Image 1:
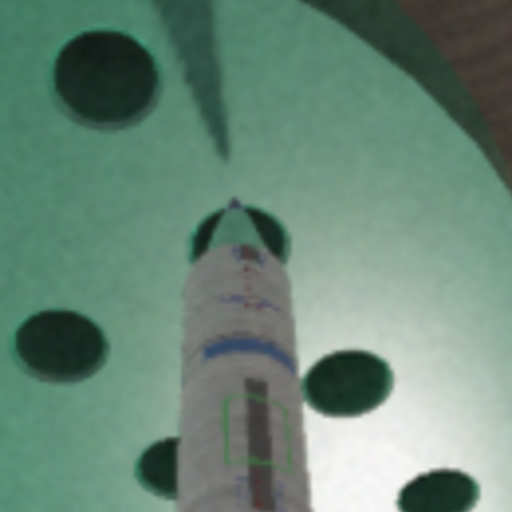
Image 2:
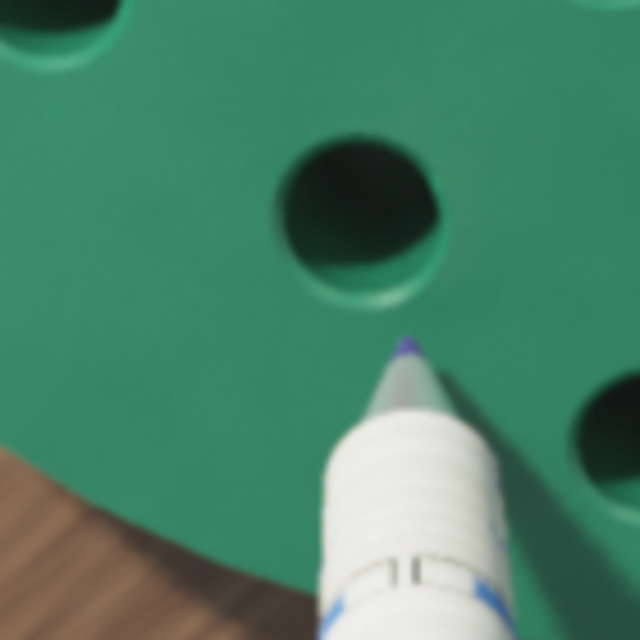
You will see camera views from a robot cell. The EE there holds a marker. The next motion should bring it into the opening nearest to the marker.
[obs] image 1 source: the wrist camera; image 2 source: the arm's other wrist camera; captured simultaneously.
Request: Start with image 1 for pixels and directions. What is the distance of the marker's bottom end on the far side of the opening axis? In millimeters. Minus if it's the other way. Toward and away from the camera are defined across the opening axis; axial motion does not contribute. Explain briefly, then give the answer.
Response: Image 1: leading end at [234, 201], opening at [239, 248]
Image 2: leading end at [408, 343], opening at [361, 222]
Let g be the gap along the axis, d the offset away from image 1's camera, and s the offset to the right in image 1
s ≈ 0.1 mm
In image 1 it looks -7.9 mm out along the axis: 0.58 g + 0.81 d = -7.9
In image 2 it looks 10.6 mm out along the axis: 0.3 g - 0.72 d + 0.62 s = 10.6
Solving: g = 4.3 mm, d = -12.8 mm
Answer: -12.8
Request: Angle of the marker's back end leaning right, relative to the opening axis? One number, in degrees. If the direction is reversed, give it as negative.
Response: -2
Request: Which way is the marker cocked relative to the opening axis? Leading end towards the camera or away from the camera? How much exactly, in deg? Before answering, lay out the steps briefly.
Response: Leading end at [234, 201]
50 mm back along its center line: [240, 364]
If it were straight, that would be at [254, 399]
The difference has a component of 34.3 px towards the camera
At about 5.36 px/mm, that's 34.3 / 5.36 = 6.4 mm
Its back end leans asin(6.4 / 50) = 7° that way, so its leading end points away from the camera
Answer: 7 degrees away
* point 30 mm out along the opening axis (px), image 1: [249, 356]
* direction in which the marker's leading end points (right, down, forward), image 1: [-0.04, -0.55, 0.83]
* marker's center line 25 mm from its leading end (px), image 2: [412, 460]
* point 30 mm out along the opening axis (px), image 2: [332, 319]
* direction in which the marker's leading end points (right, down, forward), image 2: [-0.04, -0.55, 0.83]
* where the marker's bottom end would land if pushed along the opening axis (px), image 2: [411, 329]
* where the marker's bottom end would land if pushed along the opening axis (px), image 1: [233, 188]
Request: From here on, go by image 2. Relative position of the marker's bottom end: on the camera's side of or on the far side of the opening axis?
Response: far side
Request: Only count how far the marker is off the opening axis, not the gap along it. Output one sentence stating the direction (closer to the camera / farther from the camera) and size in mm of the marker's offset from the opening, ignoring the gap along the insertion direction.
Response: The marker is 10.2 mm farther from the camera.
